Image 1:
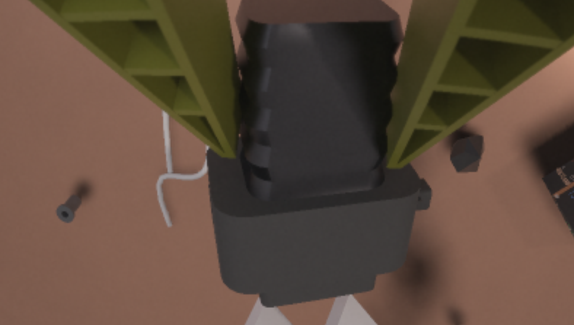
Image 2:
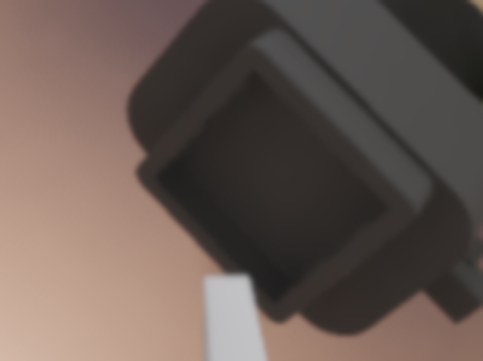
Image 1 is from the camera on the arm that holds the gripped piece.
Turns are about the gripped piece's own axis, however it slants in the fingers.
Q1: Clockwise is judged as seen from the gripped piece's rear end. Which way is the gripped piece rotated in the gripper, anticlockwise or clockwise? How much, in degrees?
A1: 17.0 degrees anticlockwise
